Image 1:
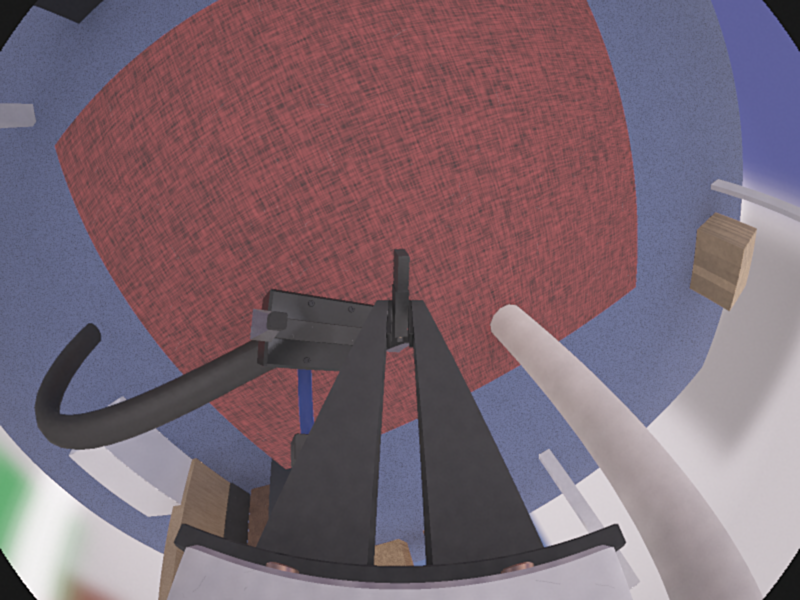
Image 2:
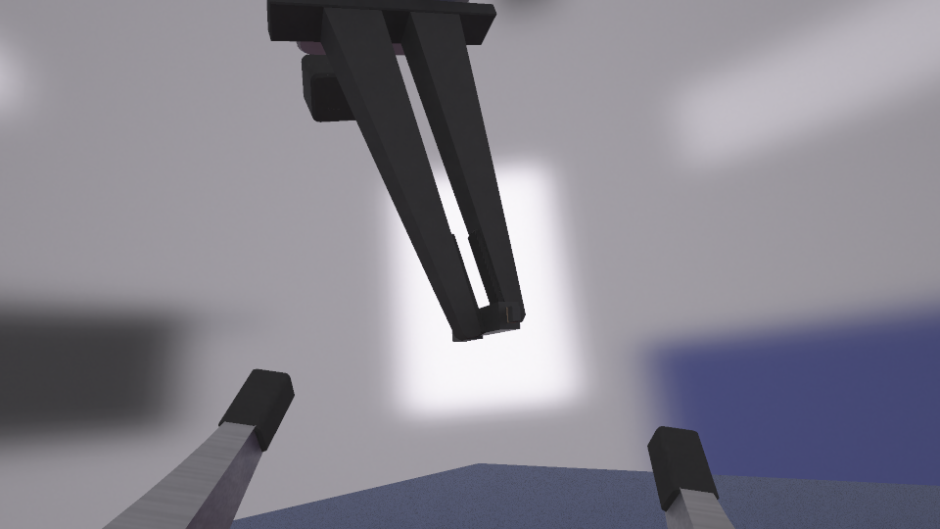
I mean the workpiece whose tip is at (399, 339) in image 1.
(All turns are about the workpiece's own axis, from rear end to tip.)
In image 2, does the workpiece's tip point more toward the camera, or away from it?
toward
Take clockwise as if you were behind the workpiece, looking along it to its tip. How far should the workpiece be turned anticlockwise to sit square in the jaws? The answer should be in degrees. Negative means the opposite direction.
-13
